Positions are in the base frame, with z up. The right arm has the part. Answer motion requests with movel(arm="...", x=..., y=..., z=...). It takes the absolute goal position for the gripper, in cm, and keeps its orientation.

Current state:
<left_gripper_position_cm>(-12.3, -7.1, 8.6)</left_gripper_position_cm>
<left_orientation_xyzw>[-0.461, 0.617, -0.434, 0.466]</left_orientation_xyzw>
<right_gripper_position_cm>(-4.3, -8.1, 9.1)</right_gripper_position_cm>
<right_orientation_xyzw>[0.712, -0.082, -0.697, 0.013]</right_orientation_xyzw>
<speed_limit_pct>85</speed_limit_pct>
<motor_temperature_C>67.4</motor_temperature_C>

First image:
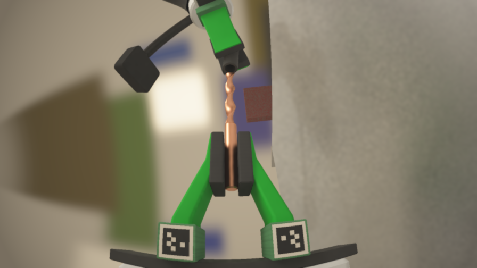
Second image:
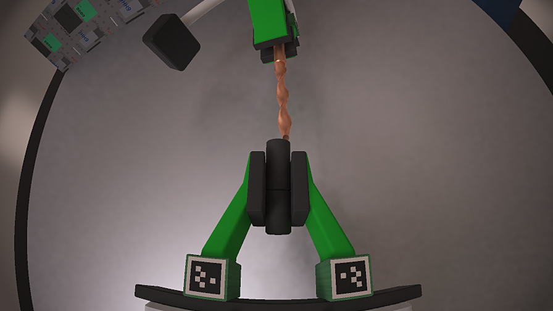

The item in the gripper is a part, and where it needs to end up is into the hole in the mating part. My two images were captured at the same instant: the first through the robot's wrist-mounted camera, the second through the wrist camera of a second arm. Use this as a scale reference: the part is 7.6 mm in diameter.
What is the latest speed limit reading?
85%
